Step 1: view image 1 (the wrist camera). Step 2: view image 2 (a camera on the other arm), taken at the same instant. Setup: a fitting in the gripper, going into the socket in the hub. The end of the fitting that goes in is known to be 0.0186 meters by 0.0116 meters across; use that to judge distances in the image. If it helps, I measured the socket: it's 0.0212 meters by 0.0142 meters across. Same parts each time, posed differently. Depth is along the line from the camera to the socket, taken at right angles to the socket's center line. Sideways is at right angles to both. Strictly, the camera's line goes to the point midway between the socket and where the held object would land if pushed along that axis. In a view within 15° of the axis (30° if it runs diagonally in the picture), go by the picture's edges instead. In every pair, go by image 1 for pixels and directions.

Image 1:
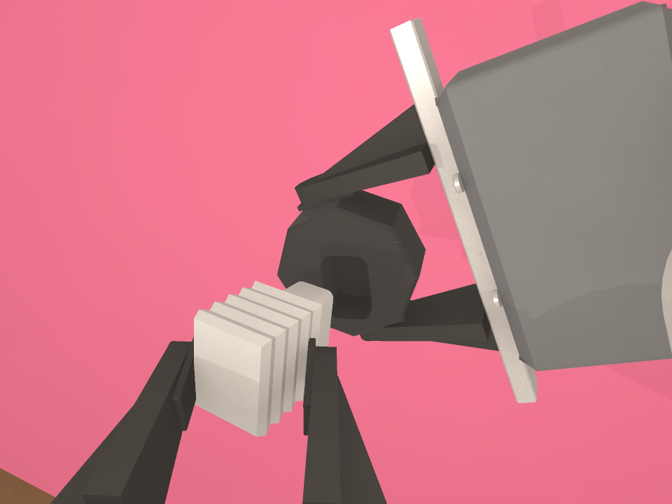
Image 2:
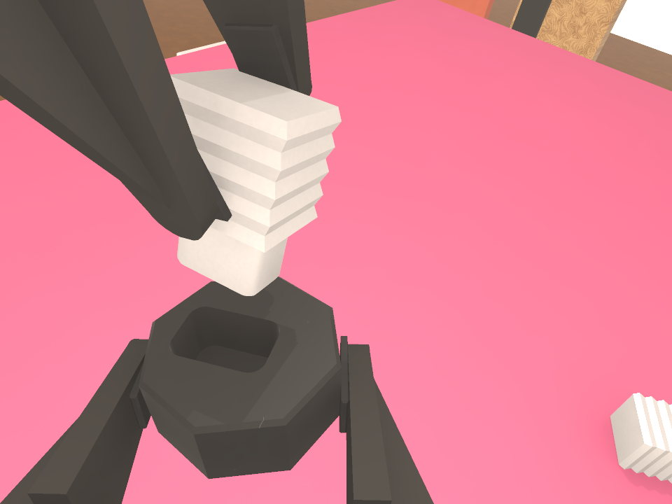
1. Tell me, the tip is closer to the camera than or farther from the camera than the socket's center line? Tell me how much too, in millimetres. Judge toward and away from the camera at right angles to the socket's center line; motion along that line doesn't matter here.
Farther, 2.7 mm

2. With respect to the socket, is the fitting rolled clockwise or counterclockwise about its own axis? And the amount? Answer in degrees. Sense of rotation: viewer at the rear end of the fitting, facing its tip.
Clockwise, 10.8°

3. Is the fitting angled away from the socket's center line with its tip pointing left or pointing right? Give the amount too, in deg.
Right, 16.9°

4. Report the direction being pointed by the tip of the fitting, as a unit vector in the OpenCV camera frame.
[0.49, -0.27, 0.83]

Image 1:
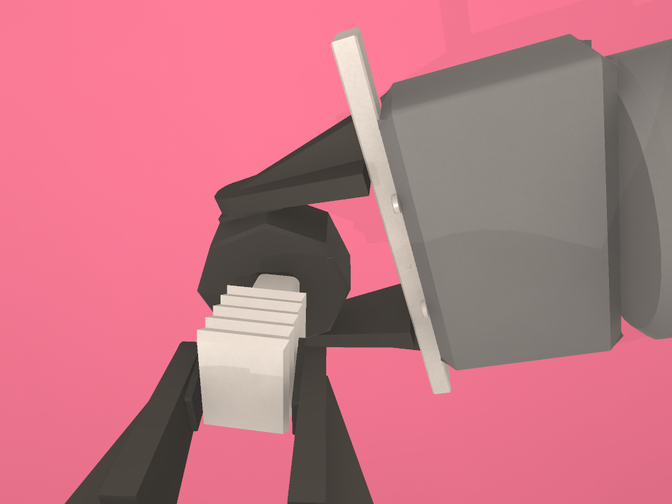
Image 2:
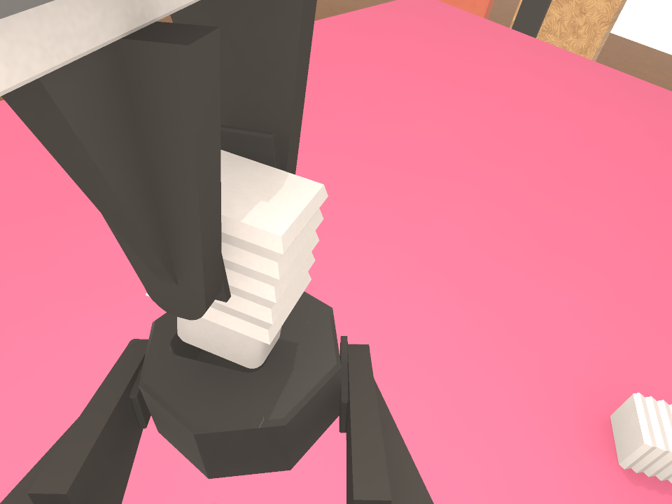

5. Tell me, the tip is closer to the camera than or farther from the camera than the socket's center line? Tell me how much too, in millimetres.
Closer, 2.6 mm

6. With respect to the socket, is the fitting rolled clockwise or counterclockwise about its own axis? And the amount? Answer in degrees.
Clockwise, 3.4°

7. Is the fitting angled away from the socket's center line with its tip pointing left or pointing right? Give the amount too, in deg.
Right, 7.6°

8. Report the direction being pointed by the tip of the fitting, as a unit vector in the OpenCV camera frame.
[0.12, -0.41, 0.90]

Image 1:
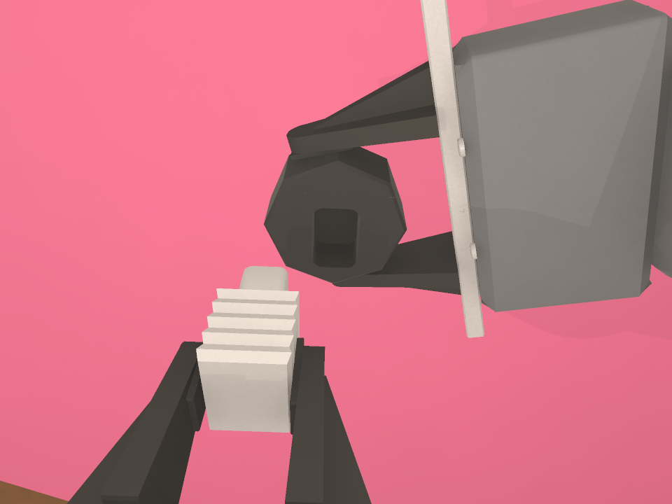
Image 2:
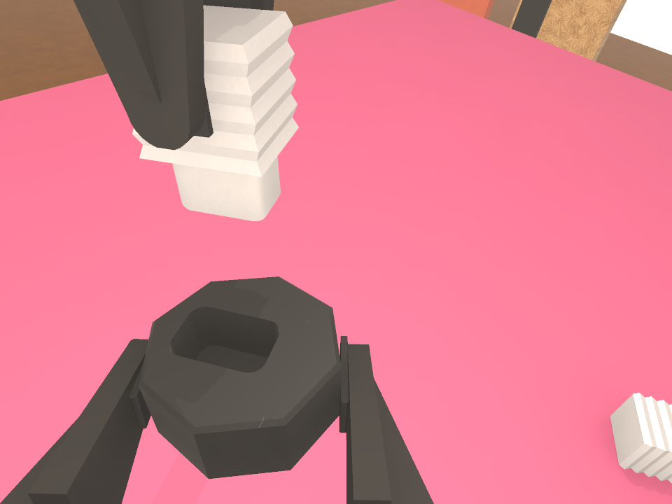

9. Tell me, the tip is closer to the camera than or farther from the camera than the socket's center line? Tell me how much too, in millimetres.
Farther, 5.3 mm

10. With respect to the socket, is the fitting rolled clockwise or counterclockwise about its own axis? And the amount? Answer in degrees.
0.0°

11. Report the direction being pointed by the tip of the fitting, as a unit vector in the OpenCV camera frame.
[0.02, -0.57, 0.82]
